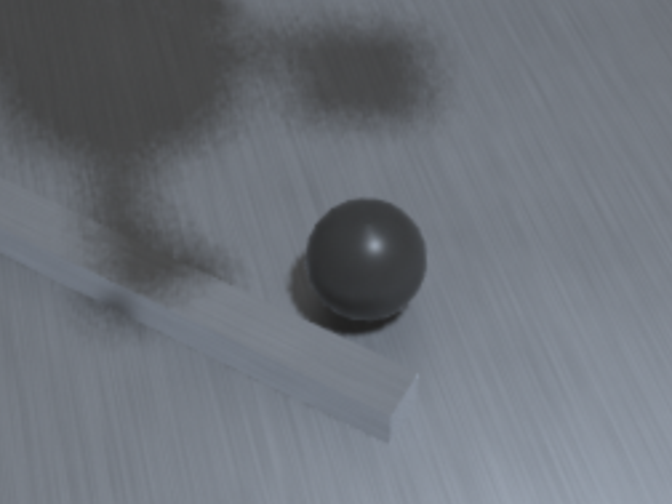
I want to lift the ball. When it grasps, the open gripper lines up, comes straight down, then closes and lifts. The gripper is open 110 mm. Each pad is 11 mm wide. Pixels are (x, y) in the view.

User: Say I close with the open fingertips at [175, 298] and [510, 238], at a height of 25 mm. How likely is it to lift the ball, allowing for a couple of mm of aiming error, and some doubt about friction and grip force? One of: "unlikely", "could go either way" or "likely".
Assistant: could go either way
